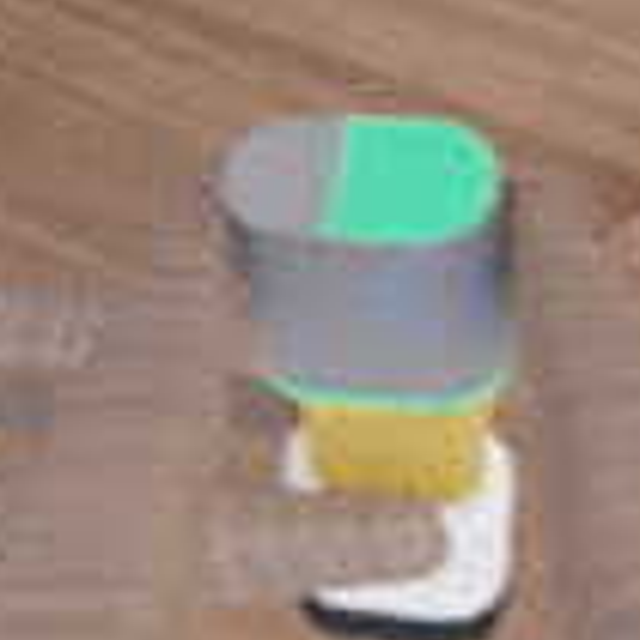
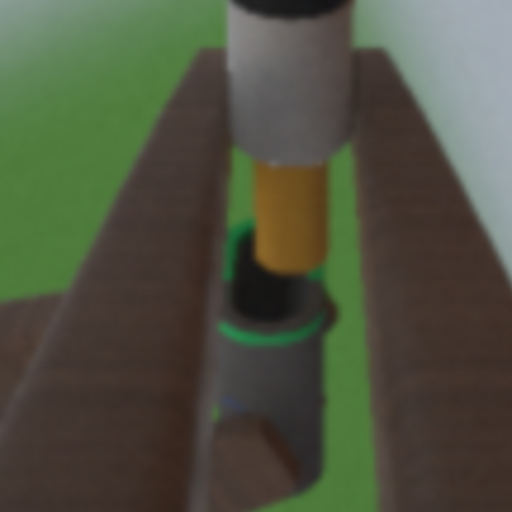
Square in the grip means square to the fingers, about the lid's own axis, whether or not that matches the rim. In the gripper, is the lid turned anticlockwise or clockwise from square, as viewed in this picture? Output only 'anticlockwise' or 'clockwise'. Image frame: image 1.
clockwise
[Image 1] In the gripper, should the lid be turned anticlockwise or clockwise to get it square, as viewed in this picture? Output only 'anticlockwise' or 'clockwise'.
anticlockwise
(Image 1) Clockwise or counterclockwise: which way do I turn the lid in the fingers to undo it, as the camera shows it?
counterclockwise
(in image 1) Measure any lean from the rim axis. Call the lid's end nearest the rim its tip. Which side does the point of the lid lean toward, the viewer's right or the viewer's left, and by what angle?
The viewer's right, 5.0°
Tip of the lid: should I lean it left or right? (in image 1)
Left.
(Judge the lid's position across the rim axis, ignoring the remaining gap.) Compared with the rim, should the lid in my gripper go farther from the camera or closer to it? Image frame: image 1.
It should go farther from the camera.
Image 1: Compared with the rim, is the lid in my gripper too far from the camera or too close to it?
It's too close to the camera.
